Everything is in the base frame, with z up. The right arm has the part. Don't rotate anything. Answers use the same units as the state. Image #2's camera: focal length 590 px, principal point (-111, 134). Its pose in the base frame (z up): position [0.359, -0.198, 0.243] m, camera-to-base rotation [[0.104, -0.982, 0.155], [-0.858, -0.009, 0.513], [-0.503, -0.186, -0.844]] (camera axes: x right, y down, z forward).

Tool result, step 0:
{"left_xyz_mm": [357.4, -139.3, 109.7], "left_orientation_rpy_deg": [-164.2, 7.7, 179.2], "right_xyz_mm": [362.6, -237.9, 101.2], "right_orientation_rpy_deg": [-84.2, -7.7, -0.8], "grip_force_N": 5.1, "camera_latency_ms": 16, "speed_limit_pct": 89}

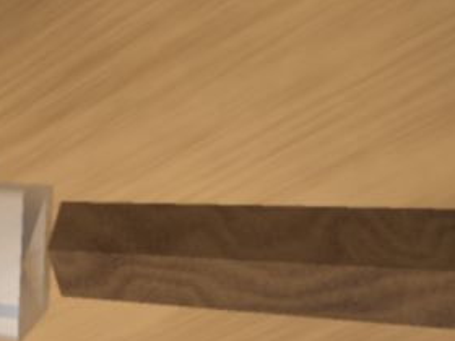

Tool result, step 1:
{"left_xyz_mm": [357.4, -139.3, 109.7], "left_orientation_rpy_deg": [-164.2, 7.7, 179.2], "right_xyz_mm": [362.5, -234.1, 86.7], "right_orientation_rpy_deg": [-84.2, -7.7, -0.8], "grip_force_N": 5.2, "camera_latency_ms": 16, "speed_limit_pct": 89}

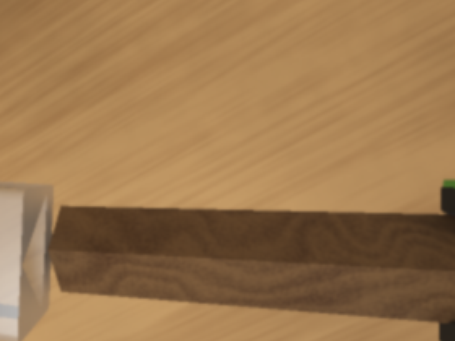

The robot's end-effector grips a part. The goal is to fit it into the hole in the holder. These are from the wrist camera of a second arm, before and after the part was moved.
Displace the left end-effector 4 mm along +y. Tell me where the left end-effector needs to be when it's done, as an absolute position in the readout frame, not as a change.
[357.4, -135.3, 109.7]
